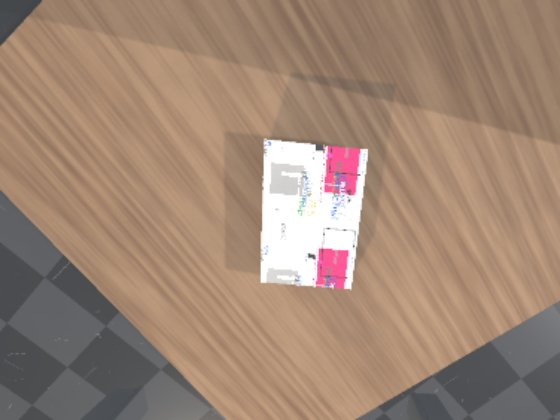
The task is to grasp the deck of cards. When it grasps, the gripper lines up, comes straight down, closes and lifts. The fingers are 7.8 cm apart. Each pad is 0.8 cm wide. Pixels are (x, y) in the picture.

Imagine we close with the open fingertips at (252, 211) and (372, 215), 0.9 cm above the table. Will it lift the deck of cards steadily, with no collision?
Yes
